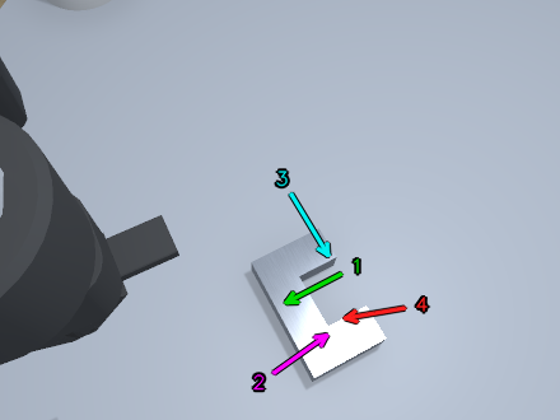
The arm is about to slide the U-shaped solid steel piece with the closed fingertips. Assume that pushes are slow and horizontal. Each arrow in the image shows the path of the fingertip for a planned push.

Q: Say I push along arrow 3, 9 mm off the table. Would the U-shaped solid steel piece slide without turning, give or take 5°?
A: No
